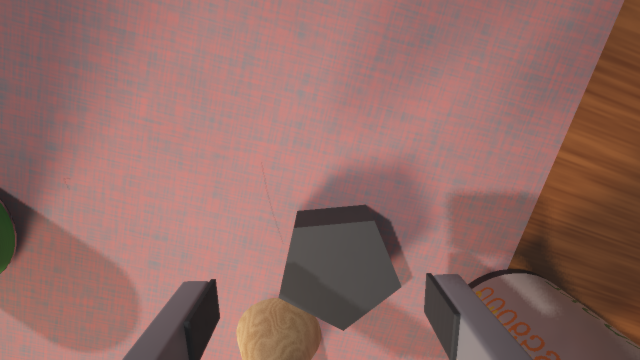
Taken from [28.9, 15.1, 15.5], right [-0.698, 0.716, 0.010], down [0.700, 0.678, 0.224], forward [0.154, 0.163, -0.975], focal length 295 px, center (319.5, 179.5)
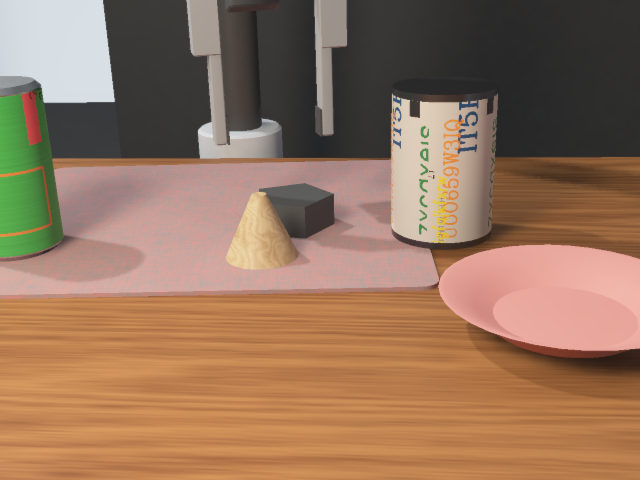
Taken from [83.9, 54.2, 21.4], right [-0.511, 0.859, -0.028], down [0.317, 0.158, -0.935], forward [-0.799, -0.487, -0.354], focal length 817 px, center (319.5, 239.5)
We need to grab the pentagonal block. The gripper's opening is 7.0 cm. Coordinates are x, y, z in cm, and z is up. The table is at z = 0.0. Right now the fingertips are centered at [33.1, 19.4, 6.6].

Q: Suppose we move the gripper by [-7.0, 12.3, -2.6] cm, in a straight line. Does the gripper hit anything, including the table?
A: Yes

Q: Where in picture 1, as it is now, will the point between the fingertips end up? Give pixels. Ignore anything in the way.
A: [620, 328]

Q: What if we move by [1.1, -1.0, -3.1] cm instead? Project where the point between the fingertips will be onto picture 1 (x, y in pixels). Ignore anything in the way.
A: [287, 253]

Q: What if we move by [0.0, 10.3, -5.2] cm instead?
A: [450, 351]

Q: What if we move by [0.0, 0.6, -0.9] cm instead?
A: [333, 291]

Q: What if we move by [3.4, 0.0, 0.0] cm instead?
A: [255, 355]

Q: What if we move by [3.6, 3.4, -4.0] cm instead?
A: [318, 334]

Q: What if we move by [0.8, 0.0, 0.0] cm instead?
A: [304, 310]

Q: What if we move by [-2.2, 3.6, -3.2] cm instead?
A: [411, 269]

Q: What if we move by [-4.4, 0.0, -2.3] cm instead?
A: [399, 188]
